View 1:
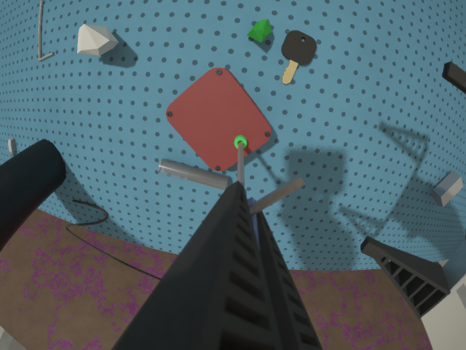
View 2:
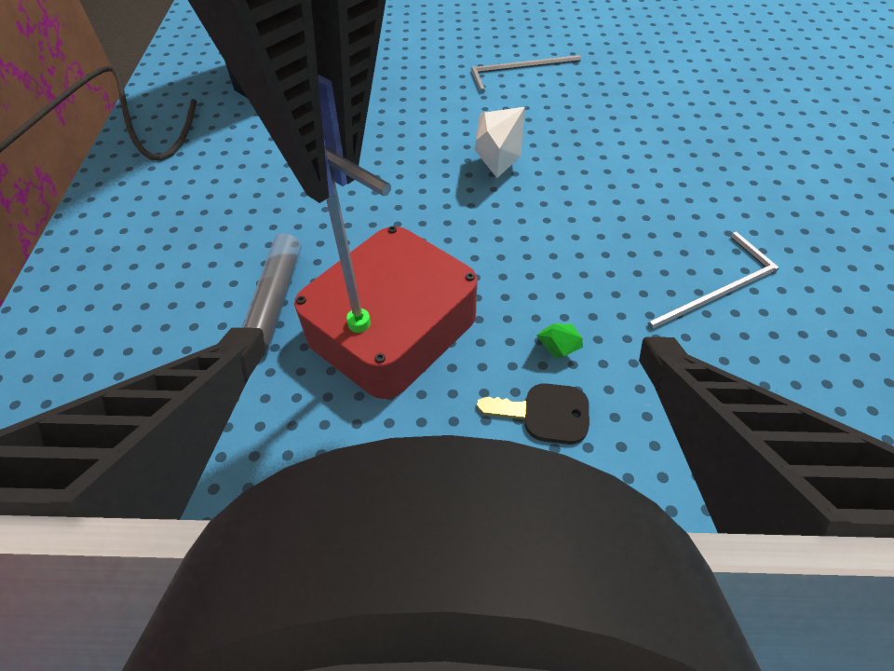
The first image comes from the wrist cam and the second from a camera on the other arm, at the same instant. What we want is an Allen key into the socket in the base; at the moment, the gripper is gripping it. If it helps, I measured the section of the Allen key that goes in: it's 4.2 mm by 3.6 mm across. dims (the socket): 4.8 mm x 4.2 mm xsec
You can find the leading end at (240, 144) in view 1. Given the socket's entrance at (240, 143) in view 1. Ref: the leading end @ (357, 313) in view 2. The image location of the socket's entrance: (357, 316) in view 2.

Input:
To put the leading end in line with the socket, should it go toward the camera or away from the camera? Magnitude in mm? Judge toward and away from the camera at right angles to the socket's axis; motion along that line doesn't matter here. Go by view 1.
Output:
0 mm
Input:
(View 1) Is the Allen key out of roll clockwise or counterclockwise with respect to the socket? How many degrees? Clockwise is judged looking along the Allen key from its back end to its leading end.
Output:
Unclear from this view: somewhere between 24° clockwise and 7° counterclockwise. I'd look again from closer, or from another side.
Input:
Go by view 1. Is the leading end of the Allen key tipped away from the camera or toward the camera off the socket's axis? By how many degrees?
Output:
0°
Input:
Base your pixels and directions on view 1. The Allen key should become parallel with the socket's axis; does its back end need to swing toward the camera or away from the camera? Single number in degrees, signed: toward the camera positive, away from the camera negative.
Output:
0
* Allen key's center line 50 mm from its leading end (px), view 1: (240, 178)
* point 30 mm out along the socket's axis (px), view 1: (240, 160)
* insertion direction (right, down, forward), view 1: [0.03, -0.50, 0.87]
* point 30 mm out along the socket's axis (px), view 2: (347, 267)
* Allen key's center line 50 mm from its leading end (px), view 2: (337, 224)
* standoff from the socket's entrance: 2 mm
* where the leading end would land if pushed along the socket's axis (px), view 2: (358, 316)
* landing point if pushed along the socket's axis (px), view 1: (240, 143)
